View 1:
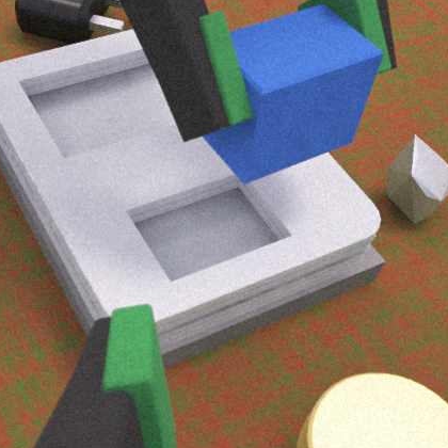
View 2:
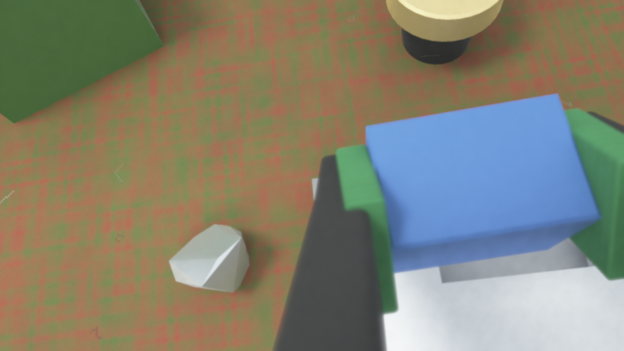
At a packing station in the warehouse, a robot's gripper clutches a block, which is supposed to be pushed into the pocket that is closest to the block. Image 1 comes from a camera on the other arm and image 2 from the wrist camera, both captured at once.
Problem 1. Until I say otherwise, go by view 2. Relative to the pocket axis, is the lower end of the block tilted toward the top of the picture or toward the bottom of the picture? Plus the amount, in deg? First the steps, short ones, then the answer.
Lower end at (452, 211)
30 mm back along its center line: (475, 171)
If it were straight, that would be at (474, 166)
The difference has a component of 5.2 px toward the bottom of the picture
At about 4.56 px/mm, that's 5.2 / 4.56 = 1.1 mm
Its top leans asin(1.1 / 30) = 2° that way, so its lower end points toward the top of the picture
Final answer: 2° up

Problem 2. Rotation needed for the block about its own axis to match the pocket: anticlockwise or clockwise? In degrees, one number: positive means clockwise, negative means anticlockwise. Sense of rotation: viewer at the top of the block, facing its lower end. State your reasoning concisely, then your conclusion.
Across its lower end, its midline runs from (378, 223) to (527, 199)
Matched to the pocket, that would run from (377, 220) to (528, 202)
So it's rolled about 2° anticlockwise
Final answer: 2

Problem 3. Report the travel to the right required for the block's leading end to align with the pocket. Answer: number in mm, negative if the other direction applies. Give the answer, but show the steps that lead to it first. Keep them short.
Lower end at (452, 211), pocket at (507, 221)
Gap along the axis ≈ 26.8 mm
Pushed straight in, it lands at (439, 238)
Its miss has a component of 69.2 px to the left
Scale that way ≈ 3.32 px/mm
Offset = 69.2 / 3.32 = 20.8 mm
Final answer: 20.8

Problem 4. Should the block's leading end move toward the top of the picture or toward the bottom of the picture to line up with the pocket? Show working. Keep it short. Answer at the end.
Lower end at (452, 211), pocket at (507, 221)
Gap along the axis ≈ 26.8 mm
Pushed straight in, it lands at (439, 238)
Its miss has a component of 14.4 px toward the bottom of the picture
Scale that way ≈ 3.15 px/mm
Offset = 14.4 / 3.15 = 4.6 mm
Final answer: Up
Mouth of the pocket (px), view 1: (208, 223)
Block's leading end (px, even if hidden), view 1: (273, 138)
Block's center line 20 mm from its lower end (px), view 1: (286, 82)
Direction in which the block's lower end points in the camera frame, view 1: [-0.04, 0.56, 0.83]
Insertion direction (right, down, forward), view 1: [-0.06, 0.53, 0.85]
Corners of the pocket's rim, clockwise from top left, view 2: (422, 181), (568, 163), (600, 265), (442, 283)
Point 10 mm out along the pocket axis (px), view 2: (515, 211)
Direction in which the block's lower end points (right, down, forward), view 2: [0.11, 0.34, 0.93]
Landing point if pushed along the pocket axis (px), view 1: (257, 198)
